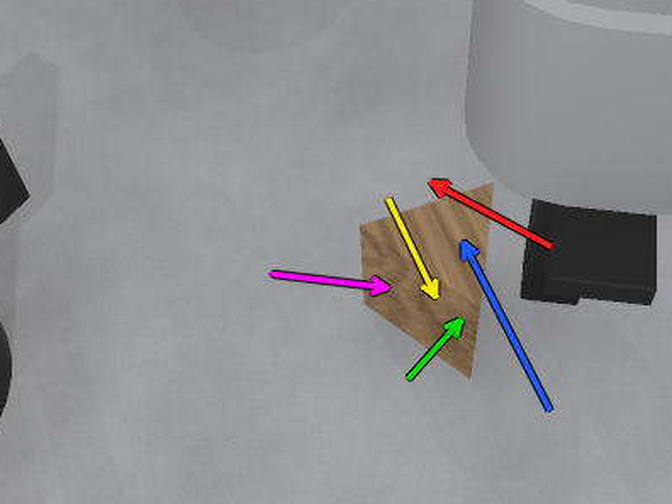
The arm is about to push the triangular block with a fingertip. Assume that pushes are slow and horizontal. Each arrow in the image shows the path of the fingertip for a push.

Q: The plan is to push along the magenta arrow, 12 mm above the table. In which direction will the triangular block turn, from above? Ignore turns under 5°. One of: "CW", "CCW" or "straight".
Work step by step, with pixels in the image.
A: The push goes from [272, 274] to [386, 287].
In the image, it goes mostly right.
The center of mass is at [441, 277]. Projected to the push's height, it's at [440, 294].
The push's line passes through the center of mass.
Pushing right, through the center of mass, slides it with almost no turn.
Answer: straight
